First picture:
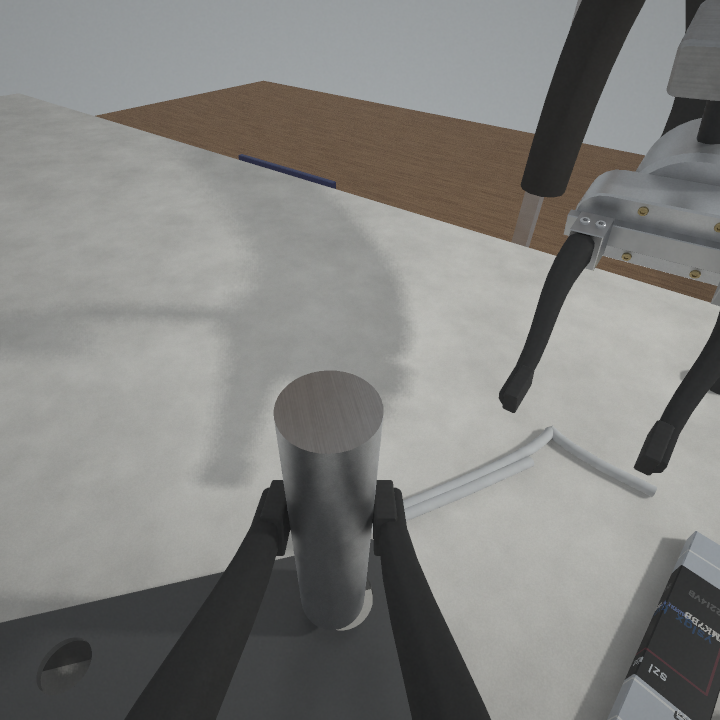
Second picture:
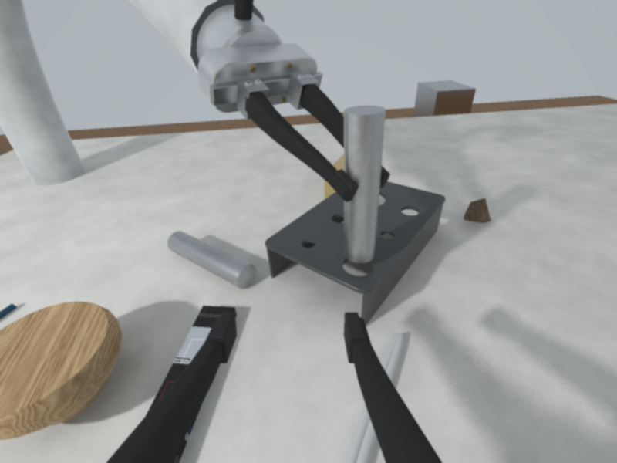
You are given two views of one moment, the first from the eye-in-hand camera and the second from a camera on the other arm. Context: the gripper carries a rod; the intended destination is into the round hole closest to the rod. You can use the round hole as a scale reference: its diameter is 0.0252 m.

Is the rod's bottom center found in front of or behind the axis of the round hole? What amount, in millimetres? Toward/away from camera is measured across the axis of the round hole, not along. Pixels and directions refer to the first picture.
In front, 2.8 mm
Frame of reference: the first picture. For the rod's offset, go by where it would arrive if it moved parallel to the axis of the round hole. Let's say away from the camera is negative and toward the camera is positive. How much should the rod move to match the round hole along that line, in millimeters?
-2.8 mm
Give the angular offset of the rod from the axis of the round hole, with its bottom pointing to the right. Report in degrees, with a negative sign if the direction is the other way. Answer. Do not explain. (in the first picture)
0
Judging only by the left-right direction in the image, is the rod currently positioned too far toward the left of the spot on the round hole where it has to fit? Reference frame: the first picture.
Yes
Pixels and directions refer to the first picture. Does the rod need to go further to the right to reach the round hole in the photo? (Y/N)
Y
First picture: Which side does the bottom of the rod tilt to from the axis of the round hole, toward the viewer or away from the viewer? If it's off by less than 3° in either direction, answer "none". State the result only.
none
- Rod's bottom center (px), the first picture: (332, 594)
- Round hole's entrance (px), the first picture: (341, 595)
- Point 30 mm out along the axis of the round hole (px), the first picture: (342, 562)
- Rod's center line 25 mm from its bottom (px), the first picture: (332, 567)
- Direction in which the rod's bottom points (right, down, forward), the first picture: [-0.03, 0.74, 0.68]
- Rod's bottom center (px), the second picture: (359, 253)
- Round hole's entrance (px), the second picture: (358, 265)
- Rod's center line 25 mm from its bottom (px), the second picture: (360, 226)
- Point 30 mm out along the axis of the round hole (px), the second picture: (360, 234)
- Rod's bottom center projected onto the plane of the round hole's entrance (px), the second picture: (358, 261)
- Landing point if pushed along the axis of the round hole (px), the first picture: (333, 603)
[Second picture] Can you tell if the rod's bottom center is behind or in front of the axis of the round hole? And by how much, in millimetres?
Behind, 4.5 mm
